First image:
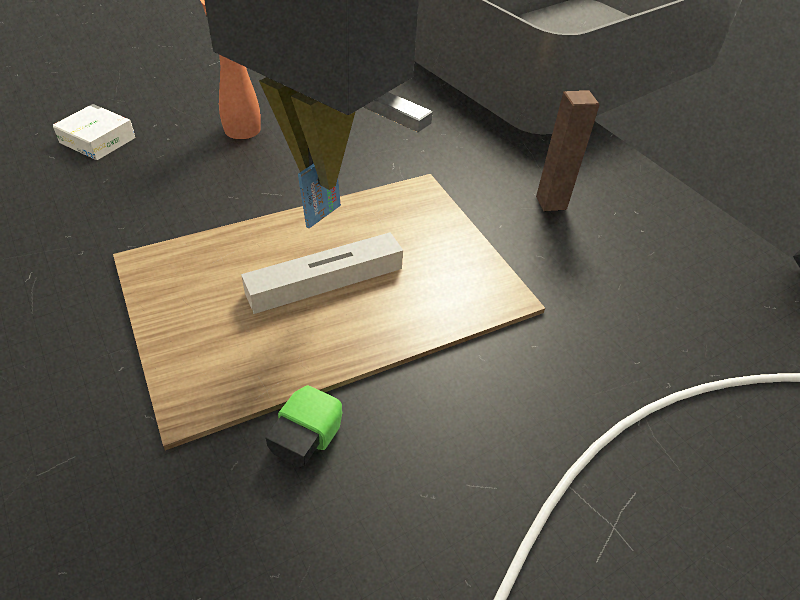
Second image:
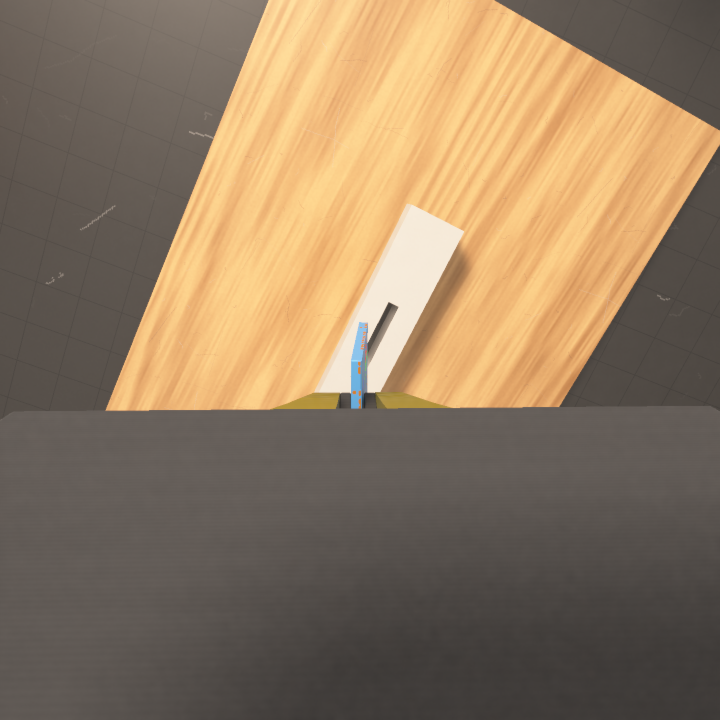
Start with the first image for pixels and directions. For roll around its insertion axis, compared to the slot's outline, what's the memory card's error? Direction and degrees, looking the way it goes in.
Counterclockwise 26°
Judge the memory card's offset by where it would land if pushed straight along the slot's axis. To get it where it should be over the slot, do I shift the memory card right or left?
right
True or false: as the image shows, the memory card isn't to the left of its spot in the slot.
False
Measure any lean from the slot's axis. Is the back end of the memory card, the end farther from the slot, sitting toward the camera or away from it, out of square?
Away from it
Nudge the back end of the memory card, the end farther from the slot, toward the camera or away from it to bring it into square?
Toward the camera
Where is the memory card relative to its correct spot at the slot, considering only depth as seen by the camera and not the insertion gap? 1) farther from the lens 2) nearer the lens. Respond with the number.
1
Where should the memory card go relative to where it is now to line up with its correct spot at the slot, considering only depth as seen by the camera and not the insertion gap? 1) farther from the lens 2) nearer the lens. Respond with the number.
2
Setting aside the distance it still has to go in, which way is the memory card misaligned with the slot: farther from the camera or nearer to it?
Farther
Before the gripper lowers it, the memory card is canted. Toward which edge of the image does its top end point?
Left
